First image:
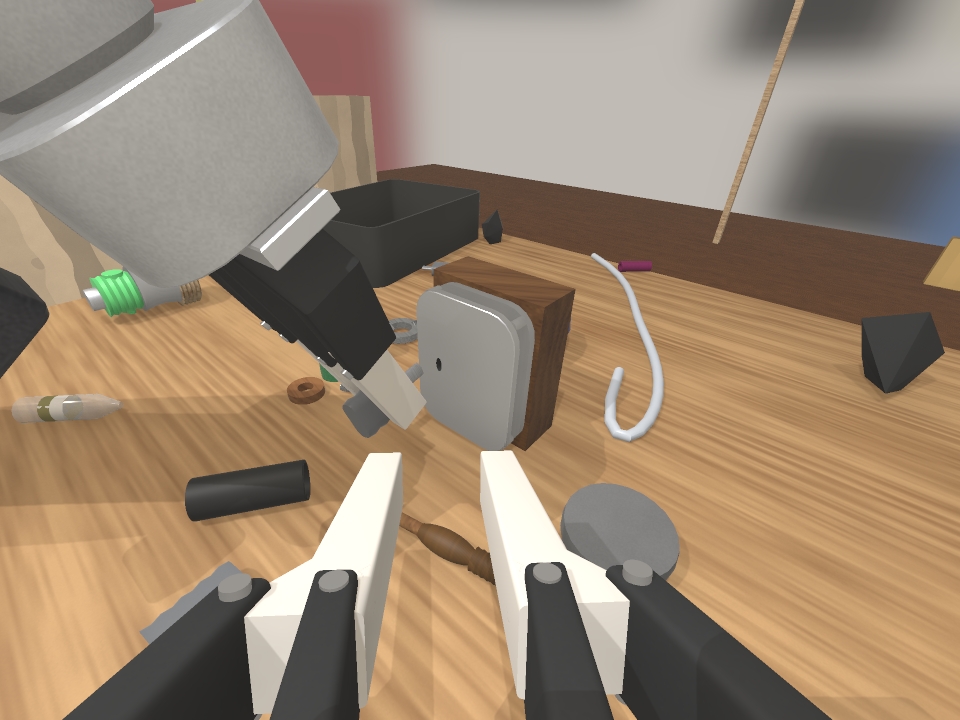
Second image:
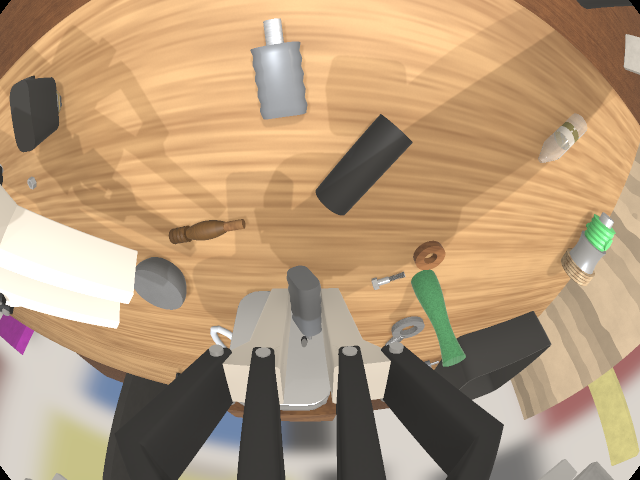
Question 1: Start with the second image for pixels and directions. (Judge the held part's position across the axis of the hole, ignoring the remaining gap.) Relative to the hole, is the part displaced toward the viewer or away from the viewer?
Toward the viewer

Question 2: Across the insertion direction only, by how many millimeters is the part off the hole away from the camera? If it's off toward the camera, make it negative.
-2.3 mm

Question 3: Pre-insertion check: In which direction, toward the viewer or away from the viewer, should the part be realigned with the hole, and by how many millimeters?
Away from the viewer, 2.3 mm

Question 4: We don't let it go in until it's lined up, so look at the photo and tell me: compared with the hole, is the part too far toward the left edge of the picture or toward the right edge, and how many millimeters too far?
Toward the right edge, 2.5 mm

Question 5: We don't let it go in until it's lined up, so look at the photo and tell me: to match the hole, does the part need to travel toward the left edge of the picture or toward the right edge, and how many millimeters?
Toward the left edge, 2.5 mm

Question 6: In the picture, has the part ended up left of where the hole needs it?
No

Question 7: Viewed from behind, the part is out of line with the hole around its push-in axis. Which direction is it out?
Counterclockwise

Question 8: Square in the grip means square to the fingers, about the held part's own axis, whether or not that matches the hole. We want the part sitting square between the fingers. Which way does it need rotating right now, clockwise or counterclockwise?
It needs rotating clockwise, by 27°.

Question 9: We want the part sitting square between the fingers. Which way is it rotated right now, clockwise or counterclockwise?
Right now it's rotated counterclockwise, by 27°.

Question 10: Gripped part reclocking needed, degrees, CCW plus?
-27°

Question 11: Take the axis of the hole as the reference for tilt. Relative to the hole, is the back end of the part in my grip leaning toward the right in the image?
No

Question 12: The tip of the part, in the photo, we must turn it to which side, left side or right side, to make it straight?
left

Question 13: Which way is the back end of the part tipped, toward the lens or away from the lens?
Away from the lens
